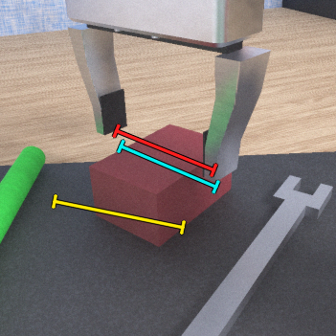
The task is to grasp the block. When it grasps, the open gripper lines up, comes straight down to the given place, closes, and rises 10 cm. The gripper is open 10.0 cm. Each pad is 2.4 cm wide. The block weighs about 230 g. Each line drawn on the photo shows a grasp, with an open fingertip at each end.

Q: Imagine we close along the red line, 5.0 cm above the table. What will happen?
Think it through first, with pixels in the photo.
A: Open fingertips: (116, 130) and (213, 170)
Way in: clear.
Between the pads: nothing. They close 0.7 cm short of it.
Answer: The fingers miss it, and close on air.
